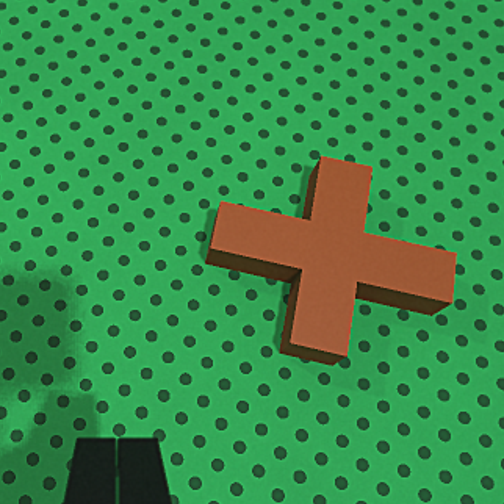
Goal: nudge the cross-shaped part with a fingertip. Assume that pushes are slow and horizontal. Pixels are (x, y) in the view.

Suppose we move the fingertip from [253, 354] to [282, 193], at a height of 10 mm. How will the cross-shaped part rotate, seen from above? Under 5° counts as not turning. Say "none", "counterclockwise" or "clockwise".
clockwise
